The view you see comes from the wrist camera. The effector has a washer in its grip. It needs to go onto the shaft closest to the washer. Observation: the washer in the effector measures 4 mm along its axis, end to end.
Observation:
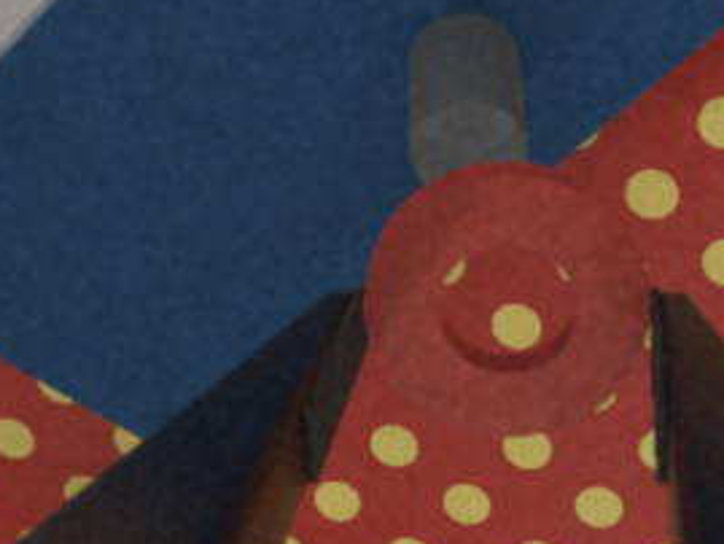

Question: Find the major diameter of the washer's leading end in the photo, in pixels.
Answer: 280
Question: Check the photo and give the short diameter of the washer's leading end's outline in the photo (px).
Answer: 255
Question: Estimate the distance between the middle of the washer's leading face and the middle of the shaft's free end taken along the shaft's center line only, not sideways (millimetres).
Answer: 20.6
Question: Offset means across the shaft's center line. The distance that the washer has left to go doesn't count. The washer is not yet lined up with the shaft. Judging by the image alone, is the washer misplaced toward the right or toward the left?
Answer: Toward the right
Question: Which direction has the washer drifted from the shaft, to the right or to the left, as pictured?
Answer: It has drifted to the right.
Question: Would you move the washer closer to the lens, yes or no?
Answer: Yes
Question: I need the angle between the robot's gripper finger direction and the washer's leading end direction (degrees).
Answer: 3
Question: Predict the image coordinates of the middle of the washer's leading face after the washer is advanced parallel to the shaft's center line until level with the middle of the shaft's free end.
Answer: [498, 168]
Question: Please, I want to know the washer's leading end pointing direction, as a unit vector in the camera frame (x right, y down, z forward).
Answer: [-0.05, -0.39, 0.92]
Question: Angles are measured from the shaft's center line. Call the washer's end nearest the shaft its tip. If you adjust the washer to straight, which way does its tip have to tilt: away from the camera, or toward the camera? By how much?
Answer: Toward the camera, 17 degrees
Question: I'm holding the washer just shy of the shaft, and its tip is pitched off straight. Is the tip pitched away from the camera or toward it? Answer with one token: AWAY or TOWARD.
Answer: AWAY
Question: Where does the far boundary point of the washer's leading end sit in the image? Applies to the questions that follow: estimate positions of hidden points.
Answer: [514, 417]
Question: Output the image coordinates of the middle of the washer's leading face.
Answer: [508, 293]
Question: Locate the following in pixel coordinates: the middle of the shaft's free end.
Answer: [469, 152]
